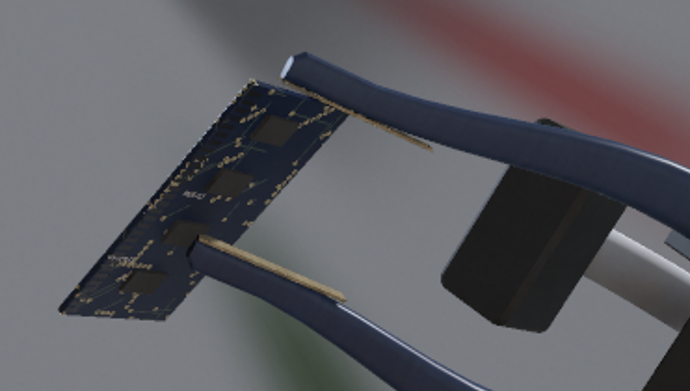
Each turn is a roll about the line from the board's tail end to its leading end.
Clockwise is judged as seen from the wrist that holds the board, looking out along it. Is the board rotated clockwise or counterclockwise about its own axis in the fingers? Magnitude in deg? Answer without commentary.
Counterclockwise, 15°
